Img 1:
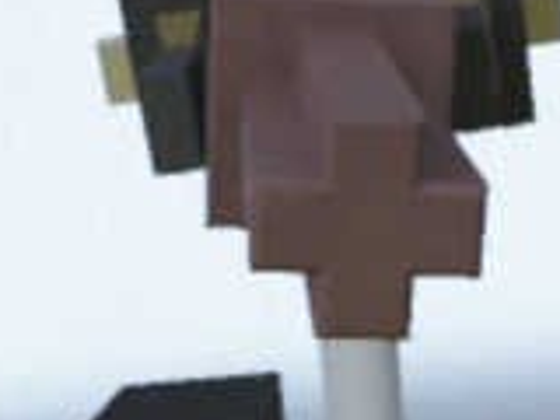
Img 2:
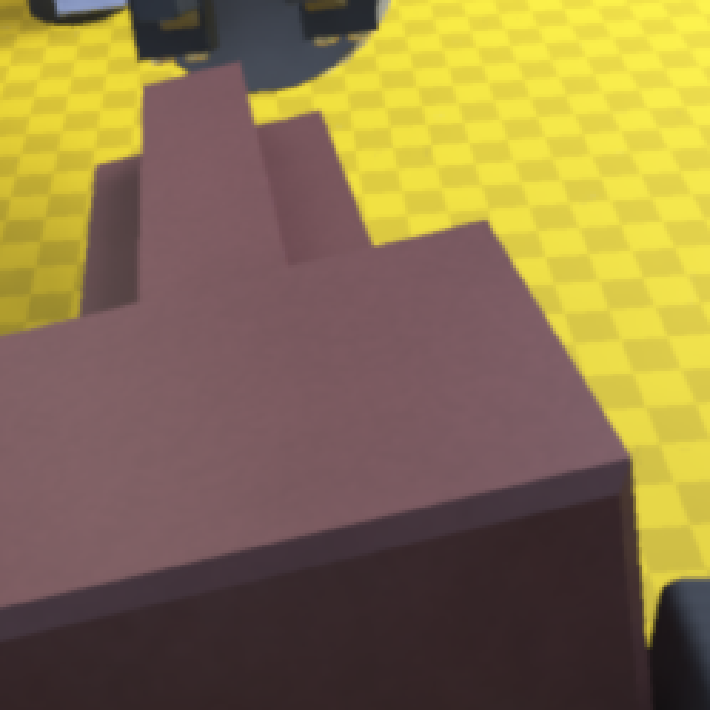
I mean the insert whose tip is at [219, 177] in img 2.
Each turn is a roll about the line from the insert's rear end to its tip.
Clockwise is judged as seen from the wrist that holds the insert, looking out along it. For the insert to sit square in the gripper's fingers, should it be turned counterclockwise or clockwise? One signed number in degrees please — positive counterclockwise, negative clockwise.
-12
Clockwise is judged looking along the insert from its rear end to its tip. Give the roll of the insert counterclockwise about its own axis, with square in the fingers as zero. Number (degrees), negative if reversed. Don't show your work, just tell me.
12
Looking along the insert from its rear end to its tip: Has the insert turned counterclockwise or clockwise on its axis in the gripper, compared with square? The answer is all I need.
counterclockwise
